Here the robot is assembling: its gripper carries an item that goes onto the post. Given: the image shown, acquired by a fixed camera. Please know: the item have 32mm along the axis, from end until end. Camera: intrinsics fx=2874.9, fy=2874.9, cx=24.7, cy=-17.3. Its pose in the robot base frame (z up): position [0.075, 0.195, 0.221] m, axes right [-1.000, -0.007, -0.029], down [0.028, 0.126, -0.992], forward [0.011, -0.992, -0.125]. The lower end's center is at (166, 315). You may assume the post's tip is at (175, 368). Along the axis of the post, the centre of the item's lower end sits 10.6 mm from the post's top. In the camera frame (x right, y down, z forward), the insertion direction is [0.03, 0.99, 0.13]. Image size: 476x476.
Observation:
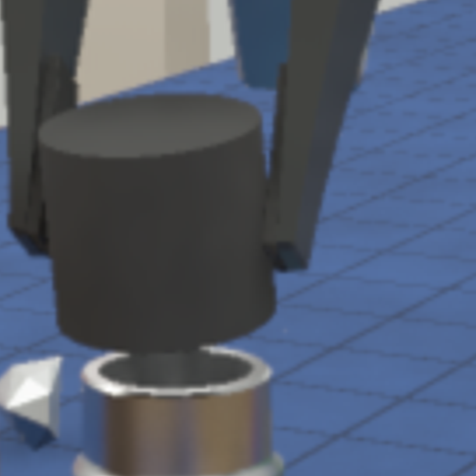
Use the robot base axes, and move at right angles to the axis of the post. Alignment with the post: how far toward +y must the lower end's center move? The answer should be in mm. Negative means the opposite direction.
-6.9

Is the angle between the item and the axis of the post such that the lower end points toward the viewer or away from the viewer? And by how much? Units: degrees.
6 degrees away

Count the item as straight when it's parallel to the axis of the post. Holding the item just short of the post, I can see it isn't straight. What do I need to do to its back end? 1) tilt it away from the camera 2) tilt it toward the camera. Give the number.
1

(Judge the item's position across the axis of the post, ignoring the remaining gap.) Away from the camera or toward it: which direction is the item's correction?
Away from the camera.

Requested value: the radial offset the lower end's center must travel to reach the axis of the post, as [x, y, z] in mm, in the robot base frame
[-1.5, -6.9, 0.0]

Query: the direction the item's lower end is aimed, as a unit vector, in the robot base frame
[-0.07, -0.10, -0.99]

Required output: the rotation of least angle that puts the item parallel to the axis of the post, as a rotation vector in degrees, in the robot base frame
[6, -4, 0]

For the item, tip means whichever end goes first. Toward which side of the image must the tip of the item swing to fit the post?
Left

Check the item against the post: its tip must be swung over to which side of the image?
Left

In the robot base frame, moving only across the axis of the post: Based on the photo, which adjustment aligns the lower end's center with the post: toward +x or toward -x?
-x
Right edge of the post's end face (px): (267, 367)
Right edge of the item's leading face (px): (277, 306)
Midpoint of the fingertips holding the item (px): (157, 253)
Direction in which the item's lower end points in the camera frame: [0.10, 0.97, 0.22]
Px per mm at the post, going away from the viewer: 1.6
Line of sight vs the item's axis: 70 degrees
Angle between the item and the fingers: 35 degrees
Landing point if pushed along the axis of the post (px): (168, 380)
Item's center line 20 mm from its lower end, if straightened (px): (163, 190)
